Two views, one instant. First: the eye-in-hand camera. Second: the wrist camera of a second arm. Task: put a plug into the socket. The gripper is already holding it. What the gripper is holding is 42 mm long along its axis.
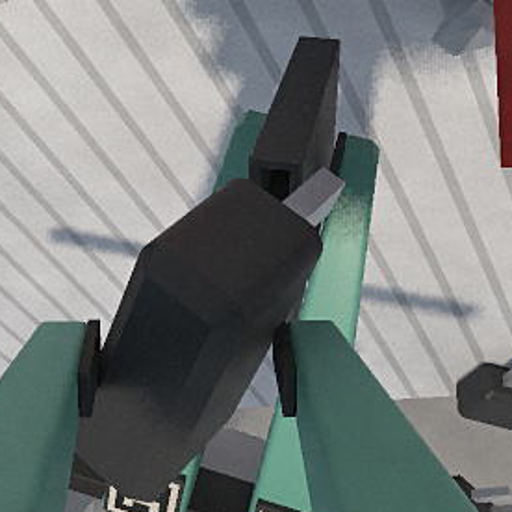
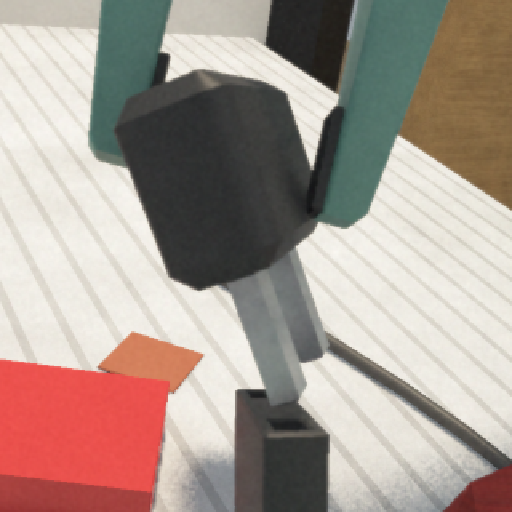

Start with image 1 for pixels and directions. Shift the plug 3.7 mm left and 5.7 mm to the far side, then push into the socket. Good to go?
Not yet. Swing the plug's rear end 20° right and 4° to the near side, pivoting on its leading end. Roll it 21° counterclockwise, as seen from its rear end. Then make that move, and push it straight in.

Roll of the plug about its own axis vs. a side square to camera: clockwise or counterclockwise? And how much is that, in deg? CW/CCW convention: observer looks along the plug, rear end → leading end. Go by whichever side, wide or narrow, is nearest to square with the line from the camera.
counterclockwise, 14°

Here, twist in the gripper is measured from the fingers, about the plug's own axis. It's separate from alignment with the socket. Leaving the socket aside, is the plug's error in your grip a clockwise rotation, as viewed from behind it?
Yes

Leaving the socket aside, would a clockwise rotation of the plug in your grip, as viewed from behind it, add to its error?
Yes
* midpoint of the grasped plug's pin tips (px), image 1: [300, 240]
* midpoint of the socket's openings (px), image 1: [272, 249]
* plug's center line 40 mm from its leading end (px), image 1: [145, 386]
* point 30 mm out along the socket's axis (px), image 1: [234, 370]
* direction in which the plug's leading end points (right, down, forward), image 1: [0.58, -0.37, 0.73]
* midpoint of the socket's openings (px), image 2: [276, 407]
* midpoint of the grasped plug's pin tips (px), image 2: [304, 375]
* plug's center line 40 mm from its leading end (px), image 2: [208, 103]
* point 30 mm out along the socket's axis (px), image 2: [278, 188]
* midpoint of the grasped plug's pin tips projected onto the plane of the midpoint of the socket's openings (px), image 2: [303, 400]
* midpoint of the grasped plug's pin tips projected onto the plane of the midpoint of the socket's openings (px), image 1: [303, 227]
